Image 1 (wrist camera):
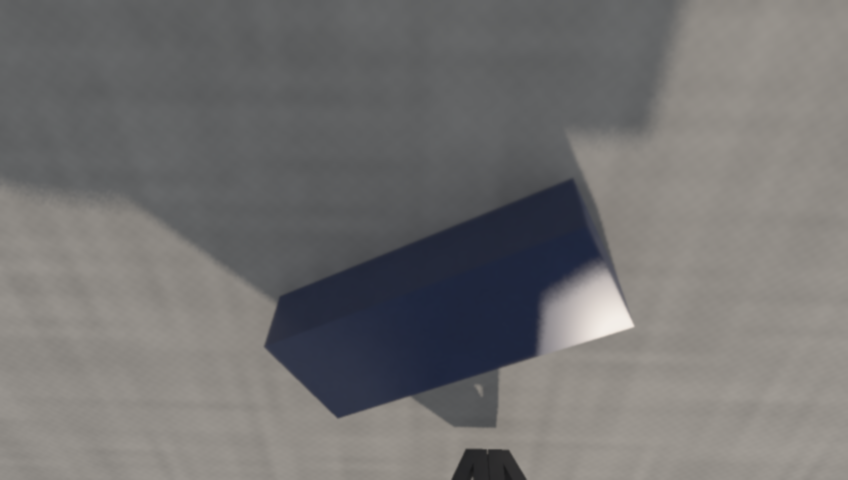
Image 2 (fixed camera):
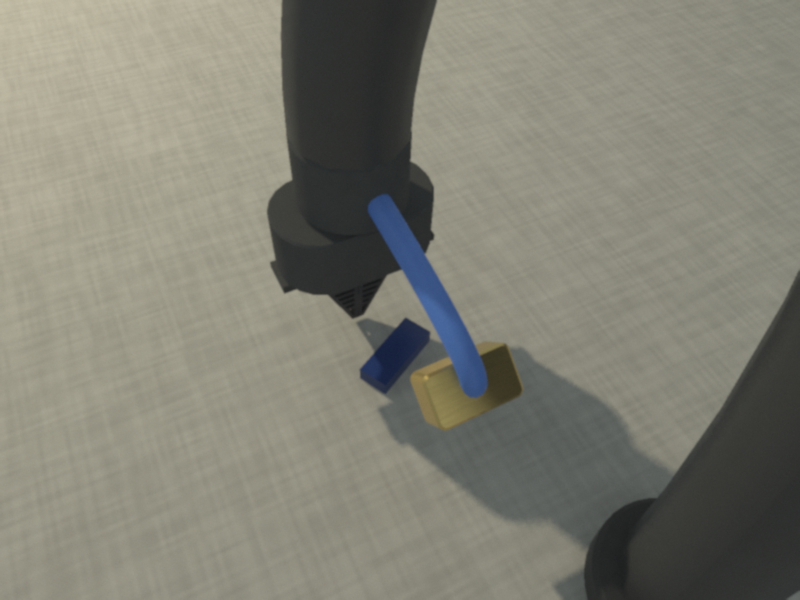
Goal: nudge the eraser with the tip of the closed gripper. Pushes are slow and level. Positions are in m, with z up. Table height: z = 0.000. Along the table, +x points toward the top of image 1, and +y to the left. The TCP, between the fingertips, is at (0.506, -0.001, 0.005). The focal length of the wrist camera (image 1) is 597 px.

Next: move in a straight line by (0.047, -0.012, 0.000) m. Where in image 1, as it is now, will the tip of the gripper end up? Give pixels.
(587, 287)

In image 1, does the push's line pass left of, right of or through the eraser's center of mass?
Right of it

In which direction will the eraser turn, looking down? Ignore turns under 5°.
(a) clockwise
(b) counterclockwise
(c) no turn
b
